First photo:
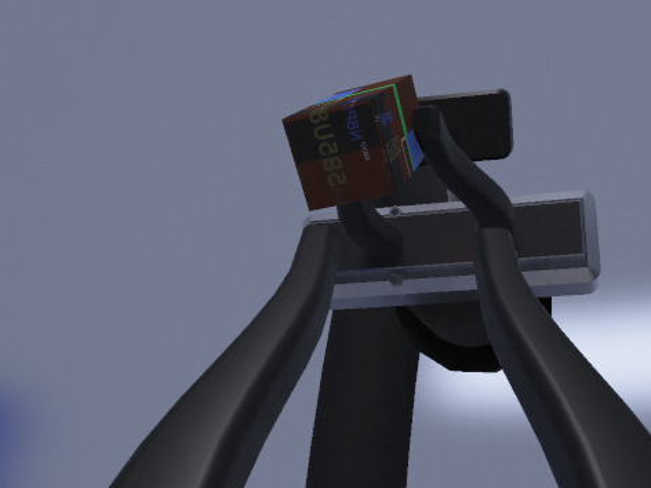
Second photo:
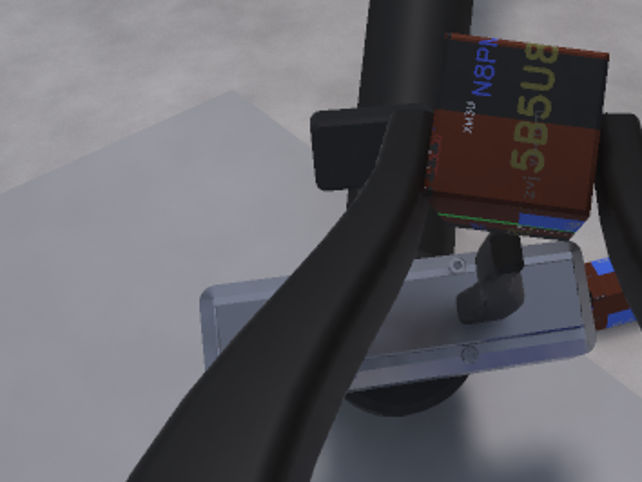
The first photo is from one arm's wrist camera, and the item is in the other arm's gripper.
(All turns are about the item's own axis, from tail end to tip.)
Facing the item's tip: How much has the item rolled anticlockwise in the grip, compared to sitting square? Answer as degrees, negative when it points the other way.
6
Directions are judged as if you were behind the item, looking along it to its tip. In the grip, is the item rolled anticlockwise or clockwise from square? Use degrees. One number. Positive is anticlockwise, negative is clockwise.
-6
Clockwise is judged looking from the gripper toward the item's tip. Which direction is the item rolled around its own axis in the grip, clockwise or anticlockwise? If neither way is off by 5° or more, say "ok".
Clockwise
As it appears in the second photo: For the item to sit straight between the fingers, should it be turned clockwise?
No
